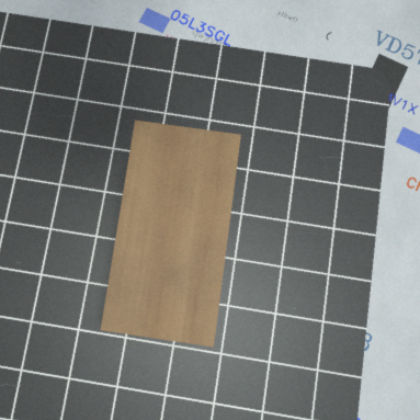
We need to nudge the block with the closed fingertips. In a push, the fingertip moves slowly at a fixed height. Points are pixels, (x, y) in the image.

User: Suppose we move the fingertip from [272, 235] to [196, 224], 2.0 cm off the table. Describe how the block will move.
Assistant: It slides, and turns counterclockwise by about 20° (seen from above).
